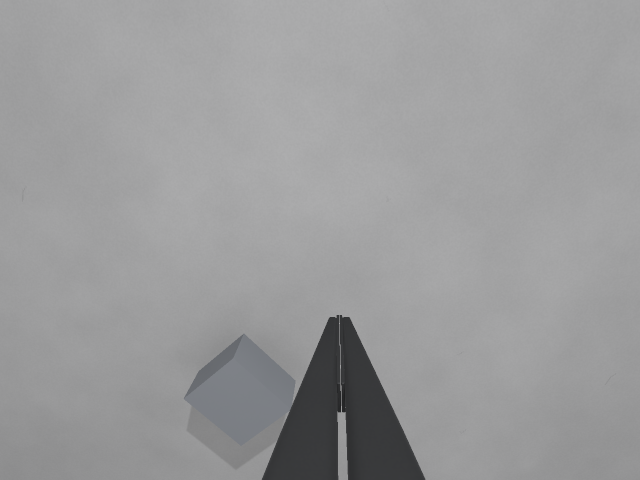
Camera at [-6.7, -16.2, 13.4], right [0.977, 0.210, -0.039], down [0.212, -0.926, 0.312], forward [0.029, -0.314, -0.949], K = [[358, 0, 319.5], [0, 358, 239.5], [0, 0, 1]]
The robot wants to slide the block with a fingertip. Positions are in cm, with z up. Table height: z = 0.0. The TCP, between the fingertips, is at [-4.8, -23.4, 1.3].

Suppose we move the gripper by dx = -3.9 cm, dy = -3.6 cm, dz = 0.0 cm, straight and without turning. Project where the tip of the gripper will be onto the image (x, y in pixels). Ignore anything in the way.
[228, 381]

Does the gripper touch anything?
Yes
